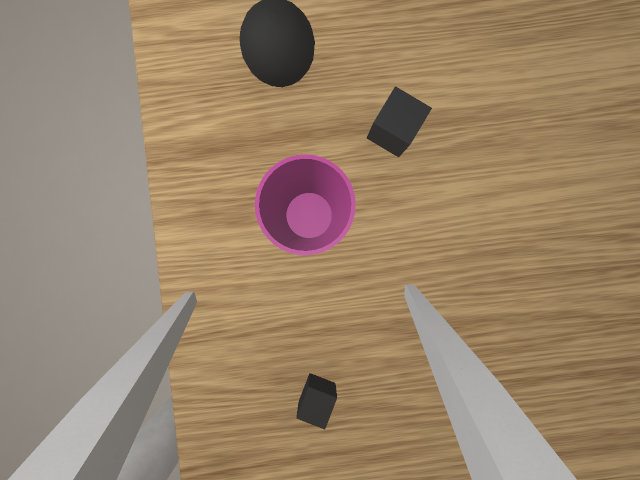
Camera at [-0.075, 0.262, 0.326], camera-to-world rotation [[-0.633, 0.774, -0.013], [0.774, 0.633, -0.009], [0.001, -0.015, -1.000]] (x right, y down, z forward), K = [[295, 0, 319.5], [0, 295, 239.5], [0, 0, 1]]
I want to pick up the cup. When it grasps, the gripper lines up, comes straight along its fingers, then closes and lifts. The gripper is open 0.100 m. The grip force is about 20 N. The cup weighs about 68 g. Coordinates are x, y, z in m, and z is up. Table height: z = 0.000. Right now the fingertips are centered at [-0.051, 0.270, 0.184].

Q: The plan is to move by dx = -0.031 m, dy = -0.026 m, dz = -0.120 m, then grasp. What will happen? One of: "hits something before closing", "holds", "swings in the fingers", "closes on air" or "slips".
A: holds
